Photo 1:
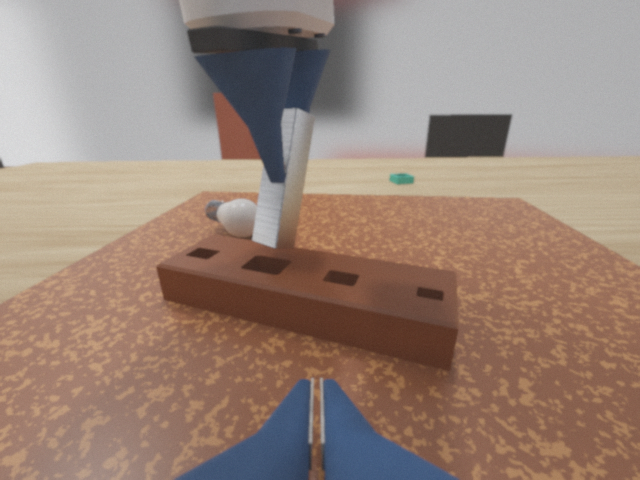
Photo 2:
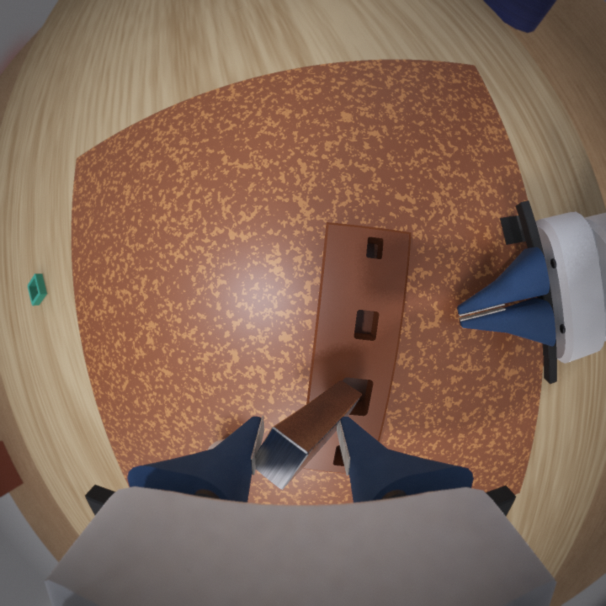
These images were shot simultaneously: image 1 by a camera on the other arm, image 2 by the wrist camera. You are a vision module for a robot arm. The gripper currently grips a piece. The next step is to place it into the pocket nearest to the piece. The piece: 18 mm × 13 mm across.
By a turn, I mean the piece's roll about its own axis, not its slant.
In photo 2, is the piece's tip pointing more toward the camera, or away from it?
Away

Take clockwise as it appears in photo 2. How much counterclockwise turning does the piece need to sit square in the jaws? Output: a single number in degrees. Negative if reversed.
29

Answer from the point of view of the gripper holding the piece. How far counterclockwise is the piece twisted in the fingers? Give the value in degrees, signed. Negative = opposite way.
-29

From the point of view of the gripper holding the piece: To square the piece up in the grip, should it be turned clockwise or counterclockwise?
Counterclockwise
